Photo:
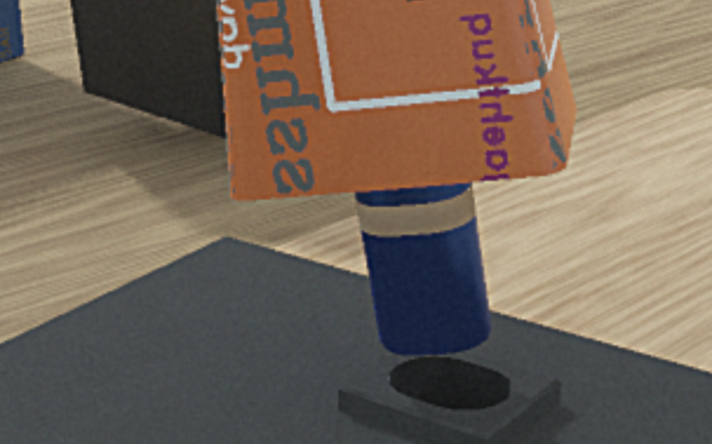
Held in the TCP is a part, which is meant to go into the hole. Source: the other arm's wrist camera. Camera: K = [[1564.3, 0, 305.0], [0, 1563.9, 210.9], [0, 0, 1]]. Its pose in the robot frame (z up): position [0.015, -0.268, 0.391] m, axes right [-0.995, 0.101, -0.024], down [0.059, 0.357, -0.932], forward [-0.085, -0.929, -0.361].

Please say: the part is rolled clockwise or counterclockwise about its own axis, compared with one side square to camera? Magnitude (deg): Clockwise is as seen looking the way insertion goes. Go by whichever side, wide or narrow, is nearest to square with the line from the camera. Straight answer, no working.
Clockwise, 12°
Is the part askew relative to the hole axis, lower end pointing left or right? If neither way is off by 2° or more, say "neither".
Right
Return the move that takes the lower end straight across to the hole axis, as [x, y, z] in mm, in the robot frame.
[-1.2, 1.0, 0.0]
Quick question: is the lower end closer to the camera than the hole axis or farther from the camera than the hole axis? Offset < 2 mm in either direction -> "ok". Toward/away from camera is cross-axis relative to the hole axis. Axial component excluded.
ok
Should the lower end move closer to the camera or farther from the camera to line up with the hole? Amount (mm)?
Closer, 0.7 mm
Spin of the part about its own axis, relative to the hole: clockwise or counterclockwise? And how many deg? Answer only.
Counterclockwise, 25°
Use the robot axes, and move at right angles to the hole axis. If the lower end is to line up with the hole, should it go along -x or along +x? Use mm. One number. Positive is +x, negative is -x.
-1.2
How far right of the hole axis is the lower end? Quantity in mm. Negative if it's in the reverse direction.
-1.4
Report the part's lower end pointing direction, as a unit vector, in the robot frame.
[-0.15, 0.02, -0.99]
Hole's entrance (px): (449, 382)
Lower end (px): (436, 336)
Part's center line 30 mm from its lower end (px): (389, 40)
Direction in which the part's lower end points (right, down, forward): [0.17, 0.92, 0.36]
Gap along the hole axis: 4.6 mm
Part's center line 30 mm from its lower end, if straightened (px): (438, 35)
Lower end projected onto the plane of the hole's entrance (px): (436, 378)
